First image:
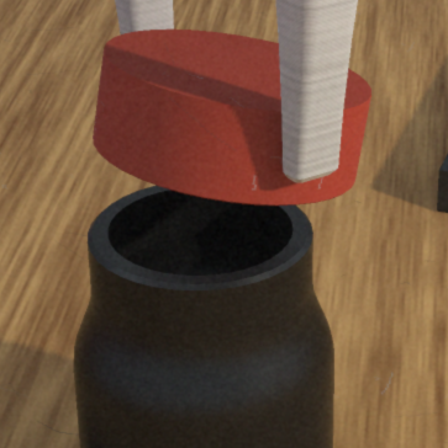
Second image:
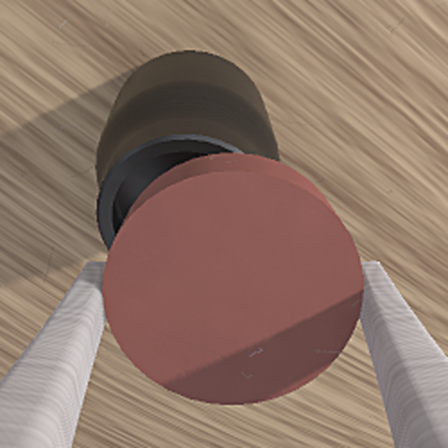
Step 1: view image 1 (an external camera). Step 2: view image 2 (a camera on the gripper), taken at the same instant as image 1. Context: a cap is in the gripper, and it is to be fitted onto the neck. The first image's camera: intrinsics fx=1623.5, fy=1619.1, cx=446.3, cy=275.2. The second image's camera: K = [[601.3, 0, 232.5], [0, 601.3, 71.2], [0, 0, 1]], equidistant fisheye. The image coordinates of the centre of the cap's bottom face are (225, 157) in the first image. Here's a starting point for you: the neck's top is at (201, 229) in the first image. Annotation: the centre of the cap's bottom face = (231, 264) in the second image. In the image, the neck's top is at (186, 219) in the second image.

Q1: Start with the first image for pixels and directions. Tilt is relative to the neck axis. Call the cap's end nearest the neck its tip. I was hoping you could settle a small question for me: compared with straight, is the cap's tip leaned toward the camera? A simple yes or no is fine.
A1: Yes

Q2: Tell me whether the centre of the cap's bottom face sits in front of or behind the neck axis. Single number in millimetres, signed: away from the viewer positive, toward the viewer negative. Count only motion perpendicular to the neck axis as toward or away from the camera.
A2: -9.3

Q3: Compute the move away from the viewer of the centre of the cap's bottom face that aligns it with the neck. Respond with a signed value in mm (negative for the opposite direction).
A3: 9.3

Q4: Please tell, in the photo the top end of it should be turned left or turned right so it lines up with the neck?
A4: left

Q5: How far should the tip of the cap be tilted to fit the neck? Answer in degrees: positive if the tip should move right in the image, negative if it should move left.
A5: +10°
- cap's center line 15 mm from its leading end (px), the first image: (236, 86)
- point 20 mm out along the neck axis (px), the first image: (198, 145)
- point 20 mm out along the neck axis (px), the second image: (184, 261)
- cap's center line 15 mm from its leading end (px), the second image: (233, 290)
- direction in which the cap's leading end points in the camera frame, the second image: [-0.02, -0.05, 1.00]
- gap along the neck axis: 21.8 mm
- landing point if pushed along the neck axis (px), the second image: (227, 219)
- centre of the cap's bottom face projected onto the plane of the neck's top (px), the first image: (228, 249)

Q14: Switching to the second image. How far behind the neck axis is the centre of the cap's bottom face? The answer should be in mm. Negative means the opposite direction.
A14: 0.1
